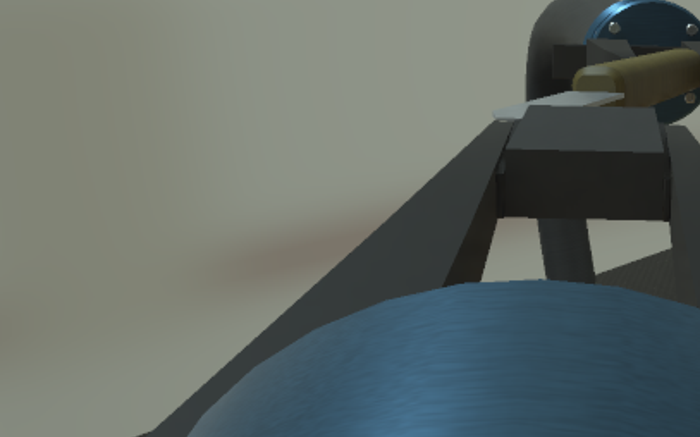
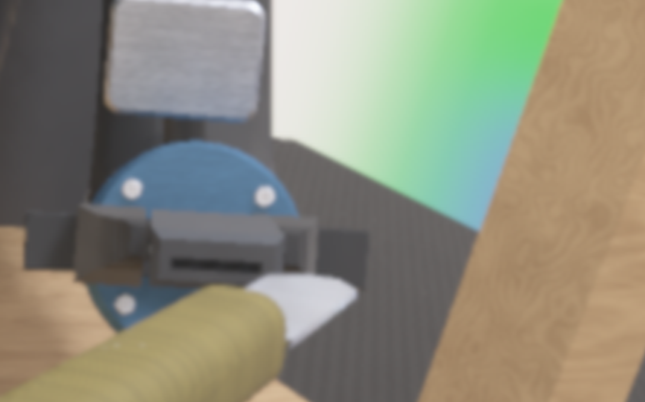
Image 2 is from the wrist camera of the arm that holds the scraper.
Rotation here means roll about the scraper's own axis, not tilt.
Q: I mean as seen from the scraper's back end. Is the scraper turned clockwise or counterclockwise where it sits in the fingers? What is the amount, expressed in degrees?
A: clockwise, 2.0°
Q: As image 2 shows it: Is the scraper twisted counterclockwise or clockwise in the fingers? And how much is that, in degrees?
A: clockwise, 2.0°
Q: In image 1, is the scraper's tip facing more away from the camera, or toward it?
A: toward
